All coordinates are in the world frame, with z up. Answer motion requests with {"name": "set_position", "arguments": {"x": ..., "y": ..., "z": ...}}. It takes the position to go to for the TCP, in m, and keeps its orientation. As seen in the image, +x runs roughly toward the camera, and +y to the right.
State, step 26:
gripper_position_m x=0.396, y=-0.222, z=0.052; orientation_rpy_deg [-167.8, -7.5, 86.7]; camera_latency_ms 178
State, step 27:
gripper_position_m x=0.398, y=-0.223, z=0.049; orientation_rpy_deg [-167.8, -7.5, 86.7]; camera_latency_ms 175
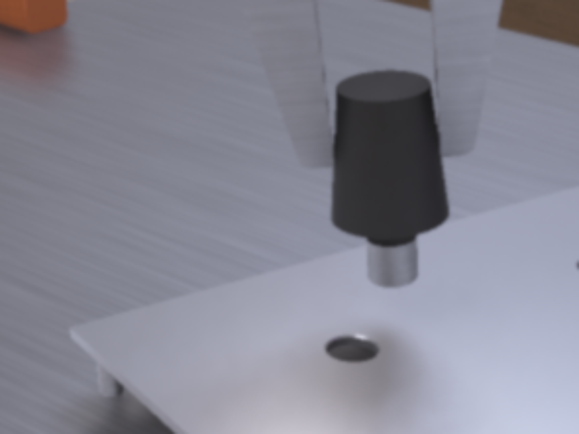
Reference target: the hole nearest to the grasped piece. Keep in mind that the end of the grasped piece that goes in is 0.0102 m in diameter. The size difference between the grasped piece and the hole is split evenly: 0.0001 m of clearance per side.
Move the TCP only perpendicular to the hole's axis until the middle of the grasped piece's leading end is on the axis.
{"name": "set_position", "arguments": {"x": 0.409, "y": -0.232, "z": 0.049}}

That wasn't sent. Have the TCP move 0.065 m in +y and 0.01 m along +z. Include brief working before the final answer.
Now at x=0.398, y=-0.223, z=0.049
Move by x=0.000, y=0.065, z=0.010
x: 0.398 + 0.000 = 0.398
y: -0.223 + 0.065 = -0.158
z: 0.049 + 0.010 = 0.059
Answer: {"name": "set_position", "arguments": {"x": 0.398, "y": -0.158, "z": 0.059}}

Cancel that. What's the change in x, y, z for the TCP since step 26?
x=0.002, y=-0.001, z=-0.003
